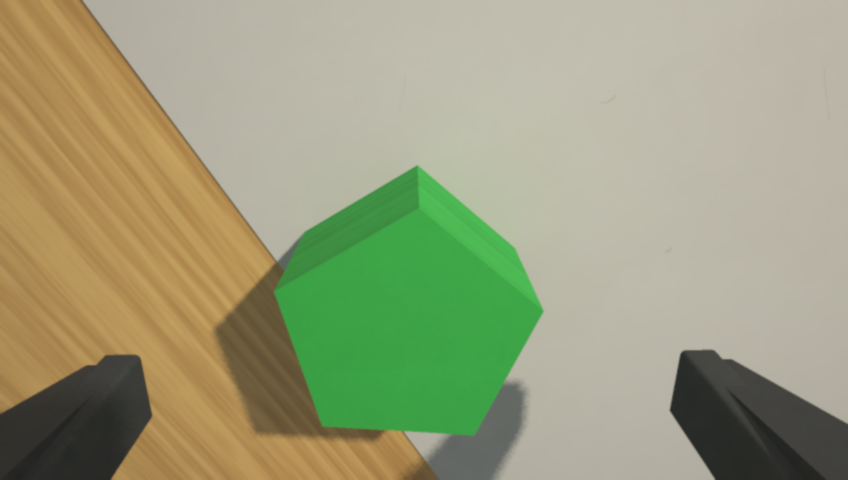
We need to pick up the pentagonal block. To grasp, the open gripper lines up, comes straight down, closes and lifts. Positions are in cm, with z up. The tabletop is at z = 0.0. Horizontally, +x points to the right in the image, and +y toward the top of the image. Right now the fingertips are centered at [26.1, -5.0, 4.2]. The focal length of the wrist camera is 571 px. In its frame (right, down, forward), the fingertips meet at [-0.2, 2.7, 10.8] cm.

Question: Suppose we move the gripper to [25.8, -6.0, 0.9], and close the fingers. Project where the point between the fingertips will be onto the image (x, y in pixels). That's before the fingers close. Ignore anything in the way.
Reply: [400, 337]

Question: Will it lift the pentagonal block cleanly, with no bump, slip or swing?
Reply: Yes
